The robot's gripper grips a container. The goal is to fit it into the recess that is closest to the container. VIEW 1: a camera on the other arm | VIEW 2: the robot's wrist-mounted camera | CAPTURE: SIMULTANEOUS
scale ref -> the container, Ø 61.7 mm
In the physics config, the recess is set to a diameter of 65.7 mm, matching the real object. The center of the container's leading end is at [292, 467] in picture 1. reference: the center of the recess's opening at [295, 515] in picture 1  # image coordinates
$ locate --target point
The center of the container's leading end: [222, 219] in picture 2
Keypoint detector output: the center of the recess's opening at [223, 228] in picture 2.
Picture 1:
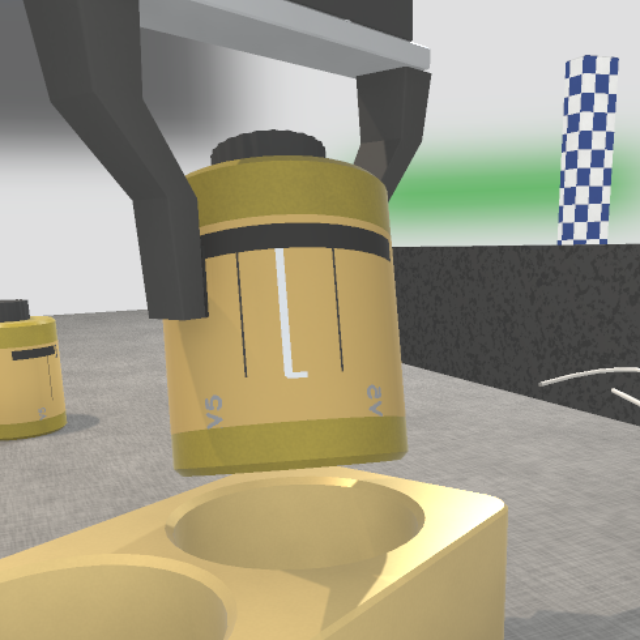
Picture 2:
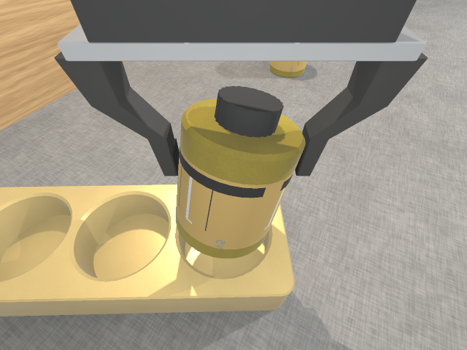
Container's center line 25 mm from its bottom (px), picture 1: [285, 373]
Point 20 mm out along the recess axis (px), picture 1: [292, 444]
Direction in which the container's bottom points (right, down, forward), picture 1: [0.08, 1.00, -0.03]
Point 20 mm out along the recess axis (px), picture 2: [223, 214]
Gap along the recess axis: 0.0138 m
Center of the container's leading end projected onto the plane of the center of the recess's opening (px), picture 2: [222, 228]
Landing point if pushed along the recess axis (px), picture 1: [294, 516]
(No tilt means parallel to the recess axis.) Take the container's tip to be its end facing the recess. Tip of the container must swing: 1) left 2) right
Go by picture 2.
2
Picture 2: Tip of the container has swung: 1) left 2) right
1
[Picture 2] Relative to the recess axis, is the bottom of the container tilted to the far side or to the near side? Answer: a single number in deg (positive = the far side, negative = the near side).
-12
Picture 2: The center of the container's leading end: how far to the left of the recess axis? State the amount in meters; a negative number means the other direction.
0.0009
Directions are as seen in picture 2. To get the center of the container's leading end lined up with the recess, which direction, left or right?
Right
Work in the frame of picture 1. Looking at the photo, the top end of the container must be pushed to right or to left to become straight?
right
